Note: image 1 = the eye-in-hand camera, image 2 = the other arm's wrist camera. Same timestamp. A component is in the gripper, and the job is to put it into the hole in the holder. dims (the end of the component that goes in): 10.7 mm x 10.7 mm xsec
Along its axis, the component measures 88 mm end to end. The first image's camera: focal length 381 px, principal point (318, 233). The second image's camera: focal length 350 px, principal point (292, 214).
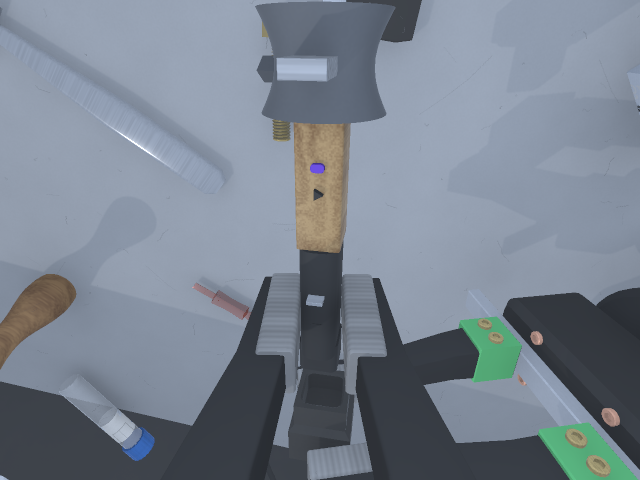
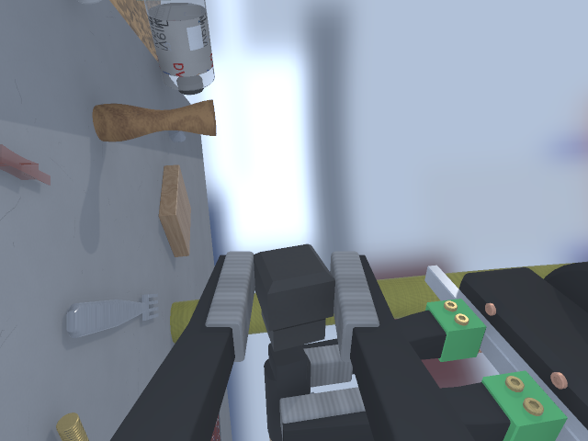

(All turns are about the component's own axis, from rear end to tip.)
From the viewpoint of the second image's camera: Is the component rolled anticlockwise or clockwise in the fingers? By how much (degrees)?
10 degrees anticlockwise
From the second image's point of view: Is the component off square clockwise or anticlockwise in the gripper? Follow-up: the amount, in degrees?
10 degrees anticlockwise
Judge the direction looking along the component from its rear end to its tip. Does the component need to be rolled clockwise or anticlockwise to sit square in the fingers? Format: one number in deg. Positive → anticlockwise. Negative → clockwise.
10
